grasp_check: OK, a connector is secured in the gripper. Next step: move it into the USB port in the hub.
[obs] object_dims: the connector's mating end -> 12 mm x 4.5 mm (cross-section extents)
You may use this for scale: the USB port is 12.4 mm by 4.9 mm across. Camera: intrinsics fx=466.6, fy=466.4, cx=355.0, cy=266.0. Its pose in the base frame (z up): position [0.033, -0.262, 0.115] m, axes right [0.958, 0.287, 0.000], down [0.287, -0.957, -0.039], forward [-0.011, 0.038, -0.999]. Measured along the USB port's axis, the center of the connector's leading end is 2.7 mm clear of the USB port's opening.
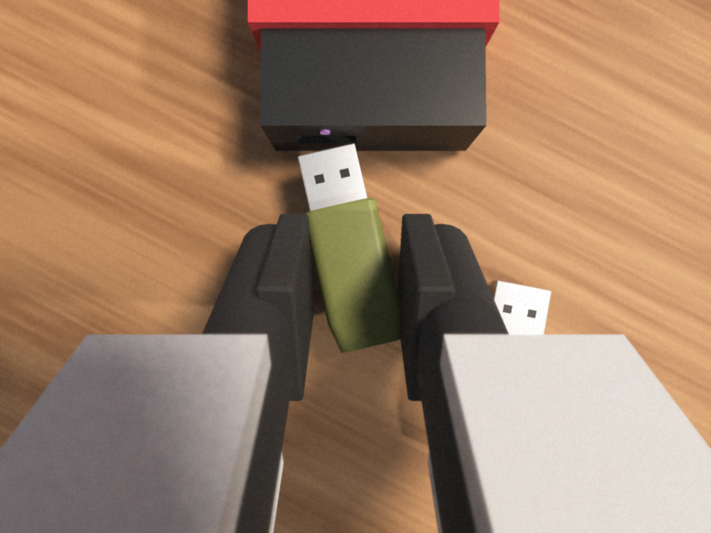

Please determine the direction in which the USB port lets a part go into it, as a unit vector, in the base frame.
[-0.29, 0.96, 0.00]
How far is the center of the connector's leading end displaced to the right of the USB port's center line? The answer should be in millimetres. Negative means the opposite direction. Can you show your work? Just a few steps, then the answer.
Tip at (326, 152), USB port at (326, 139)
Gap along the axis ≈ 2.7 mm
Pushed straight in, it lands at (326, 139)
Its miss has a component of 0.1 px left
Scale that way ≈ 4.79 px/mm
Offset = 0.1 / 4.79 = 0.0 mm
Final answer: 0.0
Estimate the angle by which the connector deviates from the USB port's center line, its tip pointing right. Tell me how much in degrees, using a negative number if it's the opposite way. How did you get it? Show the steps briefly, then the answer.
Tip at (326, 152)
30 mm back along its center line: (359, 292)
If it were straight, that would be at (326, 296)
The difference has a component of 32.8 px right
At about 4.85 px/mm, that's 32.8 / 4.85 = 6.8 mm
Its tail end leans asin(6.8 / 30) = 13° that way, so its tip points left
Final answer: -13
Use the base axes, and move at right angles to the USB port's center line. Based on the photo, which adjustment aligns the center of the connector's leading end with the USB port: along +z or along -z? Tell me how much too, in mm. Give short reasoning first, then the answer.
Move right ≈ 0.0 mm, along [0.96, 0.29, -0.06]
Move to the far side ≈ 0.0 mm, along [-0.06, -0.02, -1.00]
z: 0.0 × -0.06 + 0.0 × -1.0 = 0.0 mm
Final answer: 0.0 mm
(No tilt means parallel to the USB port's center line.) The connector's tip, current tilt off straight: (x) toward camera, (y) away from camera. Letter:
y
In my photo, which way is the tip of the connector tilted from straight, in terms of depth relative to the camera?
Away from the camera
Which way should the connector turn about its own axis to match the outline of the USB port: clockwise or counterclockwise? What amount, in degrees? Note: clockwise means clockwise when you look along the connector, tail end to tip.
0°
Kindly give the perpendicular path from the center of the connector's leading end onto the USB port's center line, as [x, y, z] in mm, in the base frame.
[0.0, 0.0, 0.0]
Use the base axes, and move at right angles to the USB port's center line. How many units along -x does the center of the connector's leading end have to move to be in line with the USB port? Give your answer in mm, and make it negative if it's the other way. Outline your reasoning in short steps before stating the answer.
Move right ≈ 0.0 mm, along [0.96, 0.29, -0.06]
Move to the far side ≈ 0.0 mm, along [-0.06, -0.02, -1.00]
x: 0.0 × 0.96 + 0.0 × -0.06 = 0.0 mm
Final answer: 0.0
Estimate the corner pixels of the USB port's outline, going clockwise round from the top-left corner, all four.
(295, 135), (356, 135), (356, 142), (298, 142)
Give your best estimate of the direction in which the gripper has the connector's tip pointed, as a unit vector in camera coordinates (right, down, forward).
[-0.23, -0.97, 0.05]
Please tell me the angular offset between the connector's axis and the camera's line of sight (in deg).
73°
